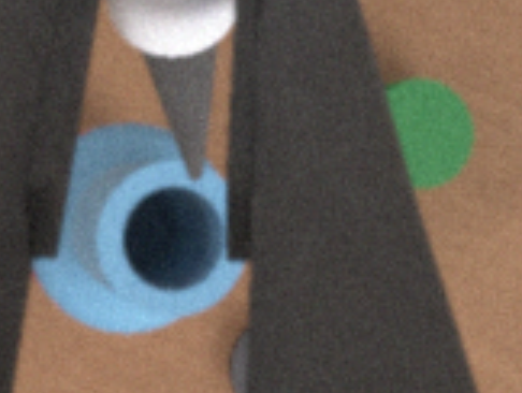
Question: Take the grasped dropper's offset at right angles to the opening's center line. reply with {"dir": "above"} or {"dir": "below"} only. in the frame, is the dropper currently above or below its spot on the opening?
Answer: {"dir": "above"}
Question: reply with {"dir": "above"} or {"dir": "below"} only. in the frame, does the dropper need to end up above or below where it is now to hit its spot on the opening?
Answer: {"dir": "below"}
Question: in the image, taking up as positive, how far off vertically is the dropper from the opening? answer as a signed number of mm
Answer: +8 mm
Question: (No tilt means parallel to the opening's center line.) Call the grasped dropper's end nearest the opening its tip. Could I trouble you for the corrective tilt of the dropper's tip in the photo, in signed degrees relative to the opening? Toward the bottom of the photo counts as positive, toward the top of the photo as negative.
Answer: -18°
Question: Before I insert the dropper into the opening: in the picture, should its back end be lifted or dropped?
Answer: Dropped
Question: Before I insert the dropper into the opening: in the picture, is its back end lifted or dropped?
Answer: Lifted
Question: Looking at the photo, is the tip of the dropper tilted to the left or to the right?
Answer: To the right.
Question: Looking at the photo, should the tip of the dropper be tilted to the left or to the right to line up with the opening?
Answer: To the left.
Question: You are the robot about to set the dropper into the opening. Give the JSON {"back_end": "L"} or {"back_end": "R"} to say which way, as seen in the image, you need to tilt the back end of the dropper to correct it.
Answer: {"back_end": "R"}
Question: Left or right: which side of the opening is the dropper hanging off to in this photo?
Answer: left
